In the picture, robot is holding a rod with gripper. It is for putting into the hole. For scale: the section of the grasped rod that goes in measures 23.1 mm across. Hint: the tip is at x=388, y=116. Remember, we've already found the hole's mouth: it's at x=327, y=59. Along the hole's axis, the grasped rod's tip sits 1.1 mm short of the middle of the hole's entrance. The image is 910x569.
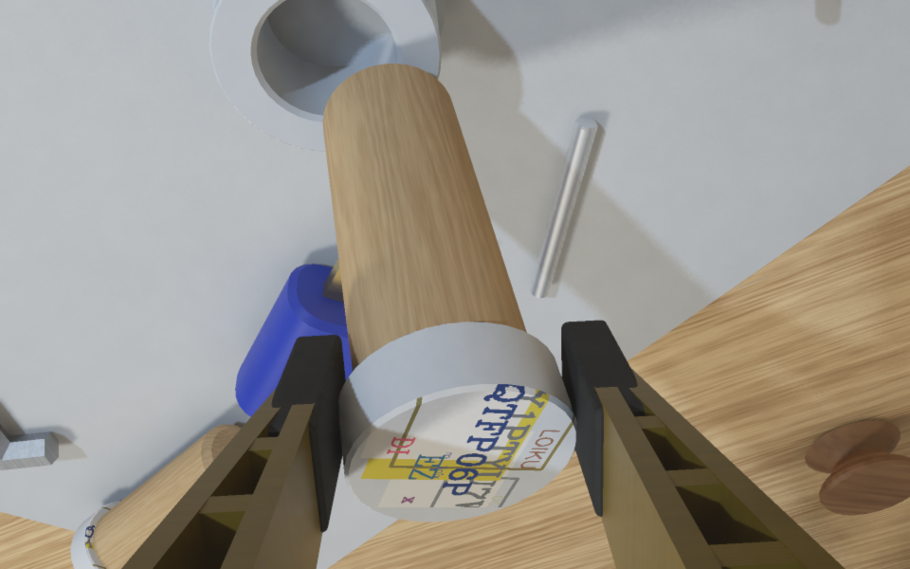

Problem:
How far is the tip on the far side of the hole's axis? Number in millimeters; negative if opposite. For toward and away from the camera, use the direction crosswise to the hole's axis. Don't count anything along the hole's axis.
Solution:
+10.0
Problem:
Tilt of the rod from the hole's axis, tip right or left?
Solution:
Left
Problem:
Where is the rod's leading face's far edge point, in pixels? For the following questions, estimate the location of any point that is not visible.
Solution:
x=386, y=160
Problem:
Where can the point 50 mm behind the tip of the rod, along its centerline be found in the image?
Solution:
x=434, y=325
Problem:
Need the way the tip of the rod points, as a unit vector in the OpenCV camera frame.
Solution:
[-0.18, -0.70, 0.69]
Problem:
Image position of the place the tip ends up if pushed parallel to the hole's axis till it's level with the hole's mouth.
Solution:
x=387, y=112
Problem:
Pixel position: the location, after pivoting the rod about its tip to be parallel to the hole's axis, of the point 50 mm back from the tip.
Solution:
x=396, y=328
